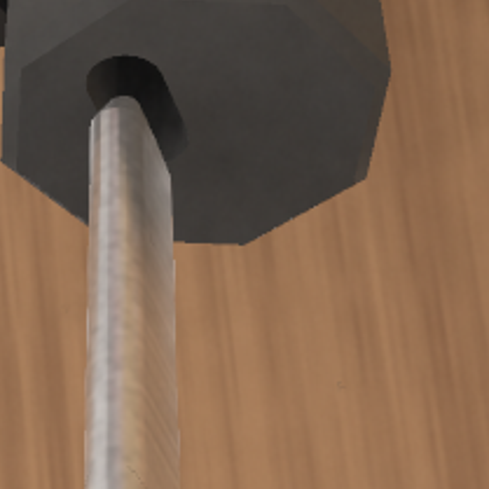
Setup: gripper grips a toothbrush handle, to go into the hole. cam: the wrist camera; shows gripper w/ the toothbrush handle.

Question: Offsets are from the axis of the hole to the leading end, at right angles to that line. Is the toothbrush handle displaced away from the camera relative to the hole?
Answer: No

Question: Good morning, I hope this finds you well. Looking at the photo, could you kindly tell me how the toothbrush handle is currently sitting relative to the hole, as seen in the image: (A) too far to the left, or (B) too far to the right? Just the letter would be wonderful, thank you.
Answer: A
